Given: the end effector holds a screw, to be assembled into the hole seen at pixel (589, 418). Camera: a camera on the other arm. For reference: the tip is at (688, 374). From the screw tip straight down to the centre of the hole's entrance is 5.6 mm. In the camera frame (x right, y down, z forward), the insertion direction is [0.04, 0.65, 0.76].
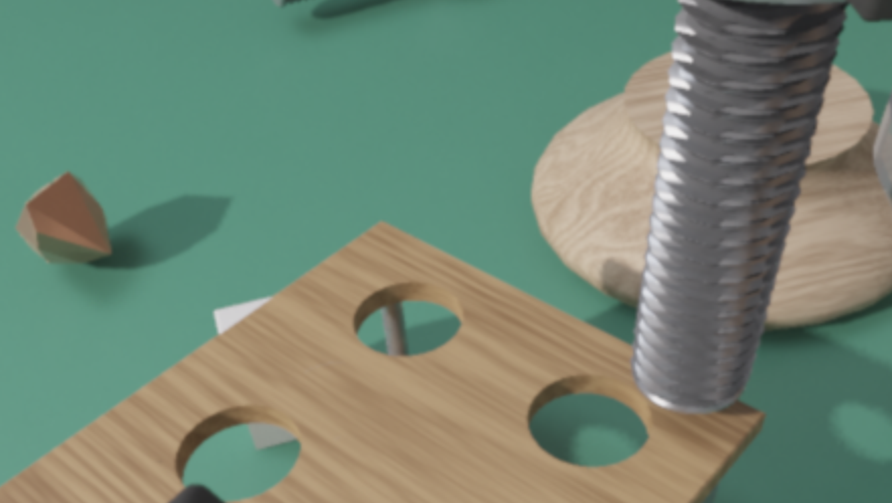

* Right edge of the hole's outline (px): (652, 427)
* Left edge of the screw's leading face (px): (635, 368)
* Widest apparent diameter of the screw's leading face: 109 px
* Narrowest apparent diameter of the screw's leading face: 75 px
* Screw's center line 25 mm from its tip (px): (711, 256)
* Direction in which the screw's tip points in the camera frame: [0.04, 0.65, 0.76]
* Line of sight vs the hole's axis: 42 degrees
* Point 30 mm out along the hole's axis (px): (600, 283)
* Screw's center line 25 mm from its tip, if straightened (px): (711, 256)
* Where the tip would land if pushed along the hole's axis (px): (684, 397)

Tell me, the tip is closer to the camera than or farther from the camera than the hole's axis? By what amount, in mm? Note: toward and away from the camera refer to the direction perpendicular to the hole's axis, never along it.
8 mm farther

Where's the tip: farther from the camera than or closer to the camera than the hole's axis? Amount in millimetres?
8 mm farther

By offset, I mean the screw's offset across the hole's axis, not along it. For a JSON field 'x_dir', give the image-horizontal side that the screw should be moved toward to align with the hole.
left
